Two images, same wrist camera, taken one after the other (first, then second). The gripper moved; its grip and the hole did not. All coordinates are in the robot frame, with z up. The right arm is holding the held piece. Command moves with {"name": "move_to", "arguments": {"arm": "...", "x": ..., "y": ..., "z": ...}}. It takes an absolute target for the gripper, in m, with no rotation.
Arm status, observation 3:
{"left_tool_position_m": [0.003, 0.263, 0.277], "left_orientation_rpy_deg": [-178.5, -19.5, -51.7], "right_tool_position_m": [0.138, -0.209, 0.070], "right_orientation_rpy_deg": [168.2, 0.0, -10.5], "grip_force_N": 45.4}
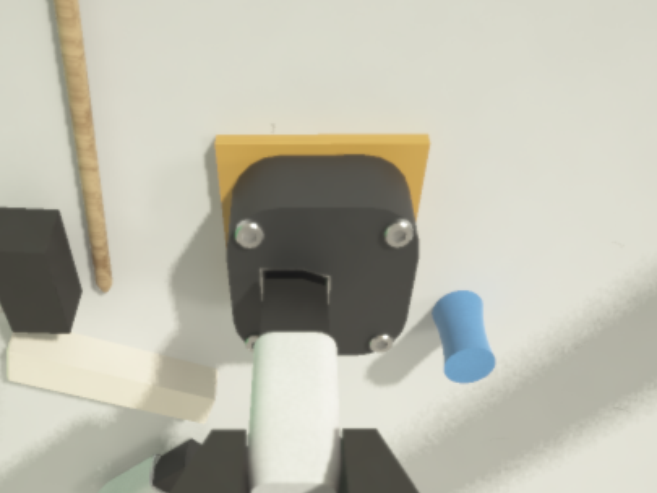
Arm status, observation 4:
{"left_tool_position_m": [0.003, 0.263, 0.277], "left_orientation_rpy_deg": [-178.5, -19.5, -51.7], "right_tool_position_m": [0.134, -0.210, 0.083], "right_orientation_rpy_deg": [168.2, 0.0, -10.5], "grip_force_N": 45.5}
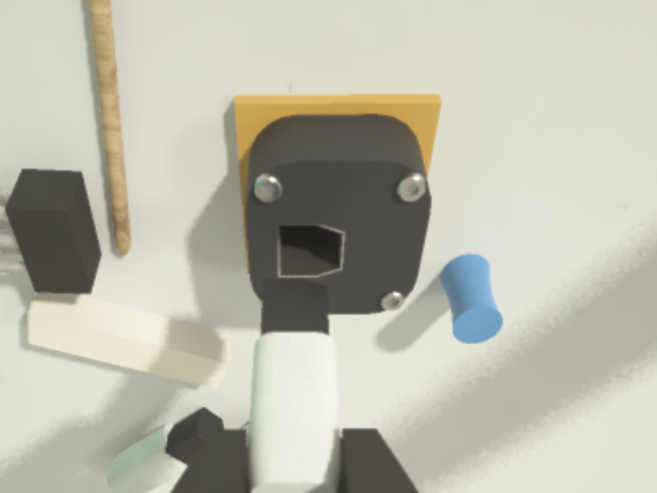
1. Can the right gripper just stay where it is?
{"name": "move_to", "arguments": {"arm": "right", "x": 0.134, "y": -0.210, "z": 0.083}}
